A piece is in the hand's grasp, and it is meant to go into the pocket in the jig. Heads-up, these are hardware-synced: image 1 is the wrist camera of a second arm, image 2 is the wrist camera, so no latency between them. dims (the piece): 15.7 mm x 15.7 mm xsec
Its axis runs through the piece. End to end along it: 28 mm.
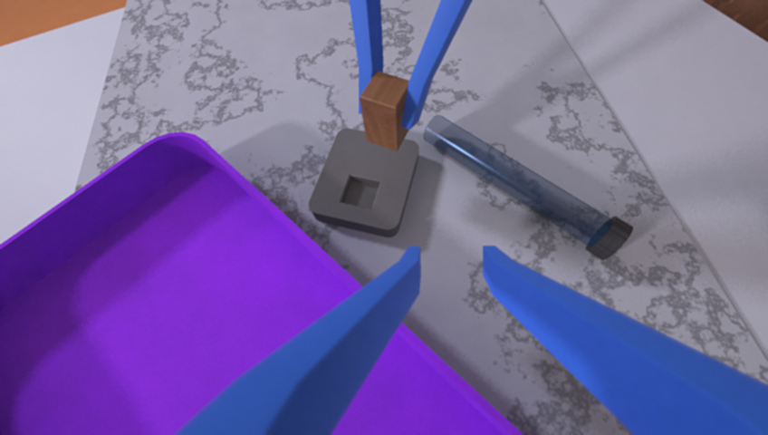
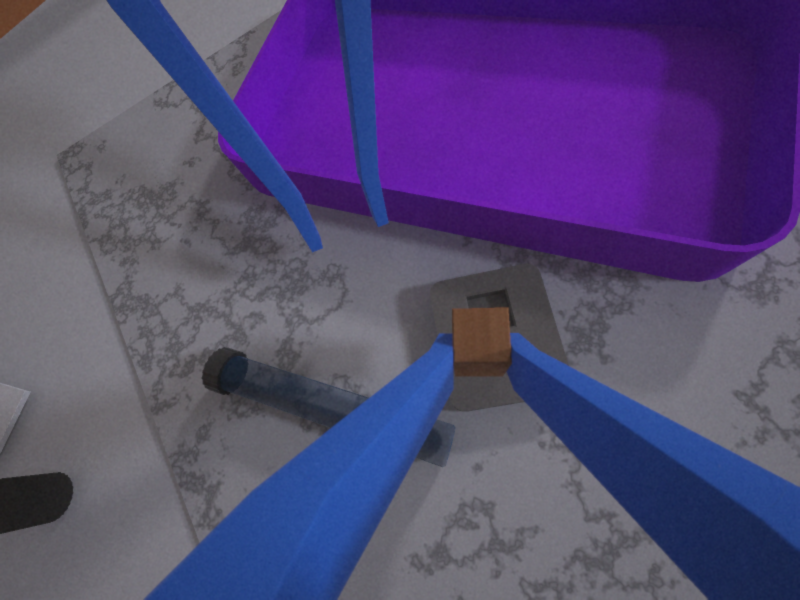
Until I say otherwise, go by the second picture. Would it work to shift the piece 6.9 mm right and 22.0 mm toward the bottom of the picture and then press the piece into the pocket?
No. That move goes the wrong way. Twist the piece 10.3° counterclockwise, as seen from its tail end. Shift the piece 6.9 mm right and 22.0 mm toward the top of the picture. Then slide it straight in.
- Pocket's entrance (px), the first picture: (360, 191)
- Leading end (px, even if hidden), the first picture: (388, 134)
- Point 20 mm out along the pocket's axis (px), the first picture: (355, 169)
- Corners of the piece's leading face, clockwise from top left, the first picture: (381, 118), (409, 127), (396, 151), (367, 141)
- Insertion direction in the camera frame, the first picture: [0.05, 0.43, 0.90]
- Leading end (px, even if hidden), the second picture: (477, 353)
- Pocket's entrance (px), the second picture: (489, 310)
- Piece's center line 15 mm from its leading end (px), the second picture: (479, 344)
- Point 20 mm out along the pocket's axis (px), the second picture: (492, 294)
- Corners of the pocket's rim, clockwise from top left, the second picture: (466, 296), (504, 288), (514, 325), (474, 333)
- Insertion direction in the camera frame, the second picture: [0.17, 0.32, 0.93]
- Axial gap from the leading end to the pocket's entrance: 22.6 mm
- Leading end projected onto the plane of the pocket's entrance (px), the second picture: (476, 363)
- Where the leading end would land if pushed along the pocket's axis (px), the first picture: (390, 162)
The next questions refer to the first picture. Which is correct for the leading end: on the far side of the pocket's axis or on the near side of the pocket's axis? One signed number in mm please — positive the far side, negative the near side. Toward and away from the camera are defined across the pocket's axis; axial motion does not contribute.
15.3
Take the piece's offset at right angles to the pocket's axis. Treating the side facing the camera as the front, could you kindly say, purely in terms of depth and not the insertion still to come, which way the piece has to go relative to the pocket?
Toward the front
